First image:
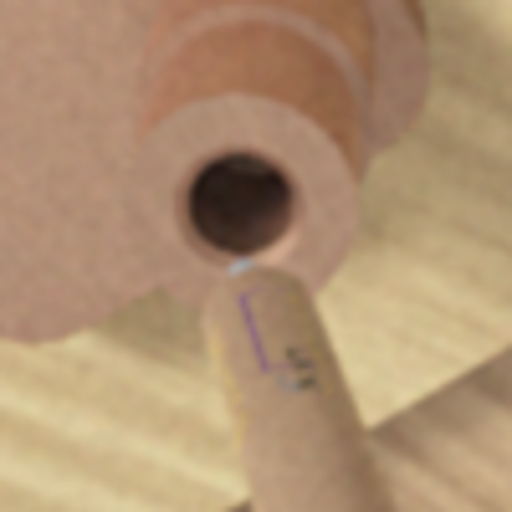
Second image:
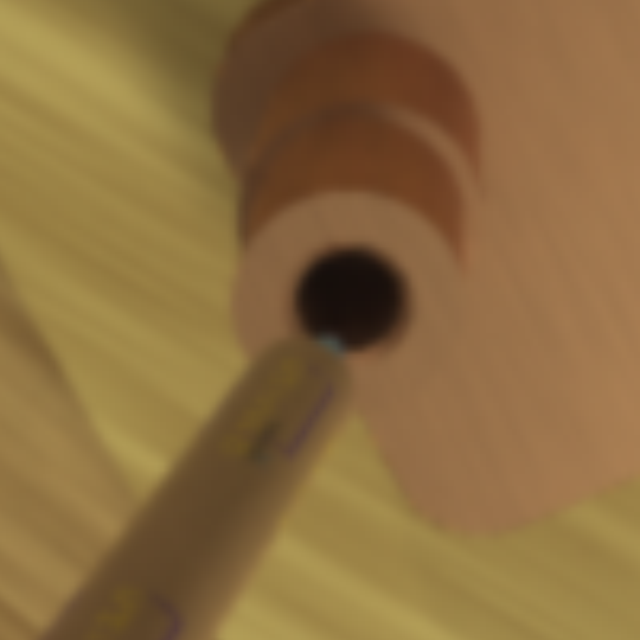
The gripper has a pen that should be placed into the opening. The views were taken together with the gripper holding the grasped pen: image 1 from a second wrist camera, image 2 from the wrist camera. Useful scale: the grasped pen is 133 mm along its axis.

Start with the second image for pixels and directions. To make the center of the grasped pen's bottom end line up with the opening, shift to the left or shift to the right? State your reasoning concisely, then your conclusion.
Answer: Leading end at (334, 341), opening at (347, 305)
Gap along the axis ≈ 14.6 mm
Pushed straight in, it lands at (340, 296)
Its miss has a component of 8.1 px to the left
Scale that way ≈ 9.53 px/mm
Offset = 8.1 / 9.53 = 0.8 mm
Answer: Right
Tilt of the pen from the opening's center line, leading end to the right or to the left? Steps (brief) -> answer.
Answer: Leading end at (334, 341)
50 mm back along its center line: (209, 523)
If it were straight, that would be at (305, 539)
The difference has a component of 97.6 px to the left
At about 12.23 px/mm, that's 97.6 / 12.23 = 8.0 mm
Its rear end leans asin(8.0 / 50) = 9° that way, so its leading end points to the right
Answer: Right
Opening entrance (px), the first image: (240, 209)
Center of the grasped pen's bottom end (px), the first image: (241, 263)
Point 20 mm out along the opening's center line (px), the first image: (230, 272)
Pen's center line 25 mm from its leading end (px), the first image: (272, 354)
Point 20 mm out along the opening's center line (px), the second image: (339, 368)
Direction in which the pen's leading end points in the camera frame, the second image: [0.31, -0.39, 0.87]
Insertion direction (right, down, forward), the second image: [0.16, -0.42, 0.89]
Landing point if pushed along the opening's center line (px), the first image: (248, 217)
